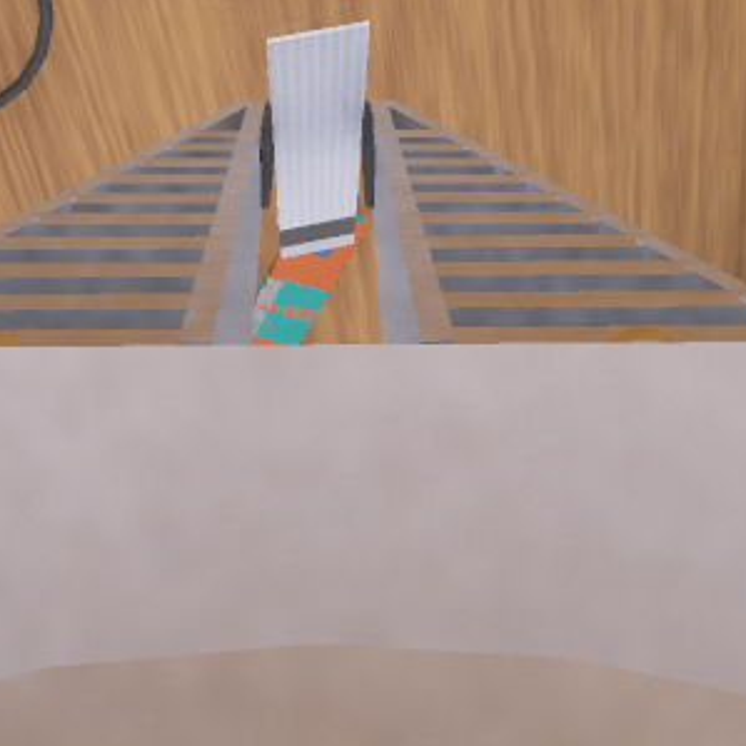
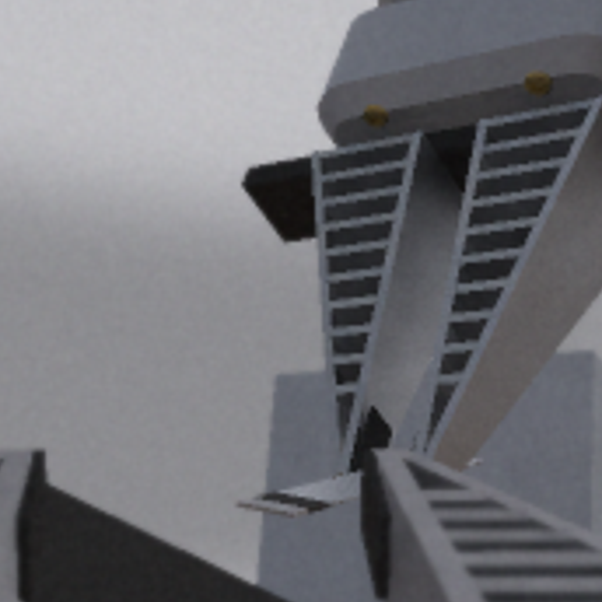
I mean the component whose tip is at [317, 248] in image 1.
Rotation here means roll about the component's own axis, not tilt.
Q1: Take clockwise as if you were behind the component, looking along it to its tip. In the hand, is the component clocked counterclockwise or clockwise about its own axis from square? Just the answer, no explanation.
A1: counterclockwise
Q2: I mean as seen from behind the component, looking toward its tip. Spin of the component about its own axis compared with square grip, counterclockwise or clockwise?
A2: counterclockwise
